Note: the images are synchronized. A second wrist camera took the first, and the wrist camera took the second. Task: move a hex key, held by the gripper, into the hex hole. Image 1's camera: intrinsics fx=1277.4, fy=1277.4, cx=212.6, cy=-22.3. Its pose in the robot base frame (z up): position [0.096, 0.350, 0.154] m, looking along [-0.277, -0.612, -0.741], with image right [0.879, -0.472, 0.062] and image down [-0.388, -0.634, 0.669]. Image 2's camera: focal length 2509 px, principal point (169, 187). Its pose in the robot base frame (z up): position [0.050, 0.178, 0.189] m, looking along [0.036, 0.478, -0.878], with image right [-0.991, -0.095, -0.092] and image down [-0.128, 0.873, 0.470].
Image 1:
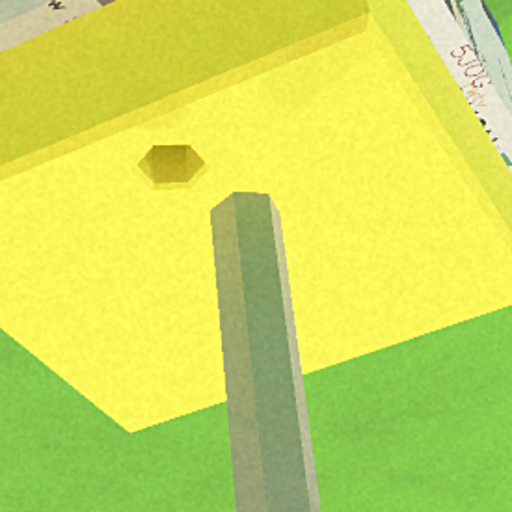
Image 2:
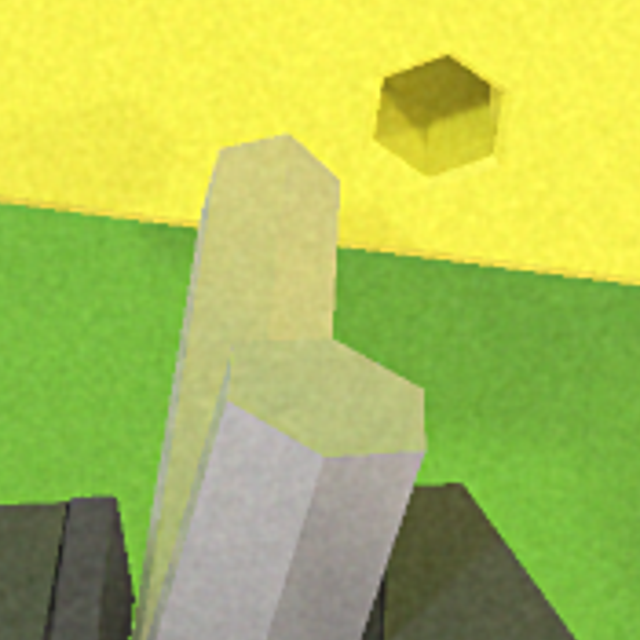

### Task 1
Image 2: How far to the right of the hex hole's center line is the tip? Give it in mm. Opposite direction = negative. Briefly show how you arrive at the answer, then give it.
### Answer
Tip at (271, 191), hex hole at (437, 121)
Gap along the axis ≈ 10.3 mm
Pushed straight in, it lands at (281, 109)
Its miss has a component of 157.4 px to the left
Scale that way ≈ 16.92 px/mm
Offset = 157.4 / 16.92 = 9.3 mm
Answer: -9.3
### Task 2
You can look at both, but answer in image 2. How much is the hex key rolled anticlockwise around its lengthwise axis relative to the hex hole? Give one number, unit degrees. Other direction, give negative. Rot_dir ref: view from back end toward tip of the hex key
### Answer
-8
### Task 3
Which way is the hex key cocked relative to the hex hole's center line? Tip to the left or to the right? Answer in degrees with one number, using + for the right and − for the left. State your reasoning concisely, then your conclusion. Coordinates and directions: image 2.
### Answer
Tip at (271, 191)
30 mm back along its center line: (238, 486)
If it were straight, that would be at (233, 504)
The difference has a component of 4.2 px to the right
At about 22.13 px/mm, that's 4.2 / 22.13 = 0.2 mm
Its back end leans asin(0.2 / 30) = 0° that way
Answer: 0
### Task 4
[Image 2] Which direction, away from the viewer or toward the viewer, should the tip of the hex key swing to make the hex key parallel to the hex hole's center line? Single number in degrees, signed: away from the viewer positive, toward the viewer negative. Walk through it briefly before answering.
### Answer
If it were straight, the hex key would be seen about 28° from end-on
It's seen about 26° from end-on
Its back end leans 28 - 26 = 2° toward the viewer, so its tip points away from the viewer
Answer: -2
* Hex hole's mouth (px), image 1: (171, 167)
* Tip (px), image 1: (244, 208)
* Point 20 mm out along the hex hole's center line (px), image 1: (178, 311)
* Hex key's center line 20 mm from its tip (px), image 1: (263, 371)
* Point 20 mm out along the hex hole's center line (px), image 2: (438, 292)
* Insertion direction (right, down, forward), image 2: [0.09, -0.47, 0.88]
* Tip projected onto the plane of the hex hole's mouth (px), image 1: (237, 137)
